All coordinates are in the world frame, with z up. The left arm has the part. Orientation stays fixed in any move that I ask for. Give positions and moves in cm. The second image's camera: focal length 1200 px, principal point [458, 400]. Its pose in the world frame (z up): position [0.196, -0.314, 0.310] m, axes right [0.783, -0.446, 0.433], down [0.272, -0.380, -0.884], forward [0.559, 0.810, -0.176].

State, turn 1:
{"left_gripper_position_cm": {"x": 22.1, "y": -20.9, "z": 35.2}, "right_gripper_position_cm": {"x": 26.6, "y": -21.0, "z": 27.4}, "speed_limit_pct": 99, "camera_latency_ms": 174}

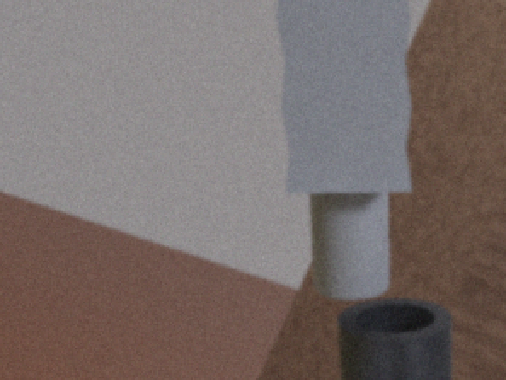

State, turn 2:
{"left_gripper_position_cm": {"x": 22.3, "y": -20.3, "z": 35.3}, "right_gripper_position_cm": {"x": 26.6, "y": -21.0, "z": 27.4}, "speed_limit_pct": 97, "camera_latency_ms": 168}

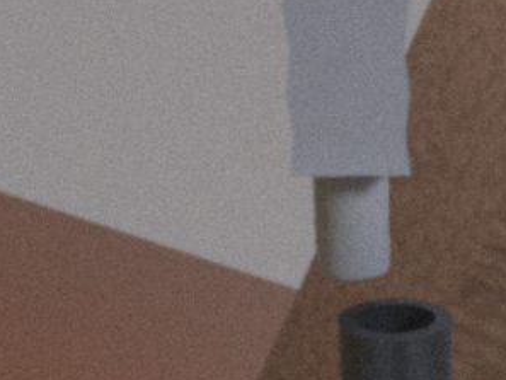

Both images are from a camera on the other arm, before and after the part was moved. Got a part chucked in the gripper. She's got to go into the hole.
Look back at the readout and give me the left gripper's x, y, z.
{"x": 22.3, "y": -20.3, "z": 35.3}
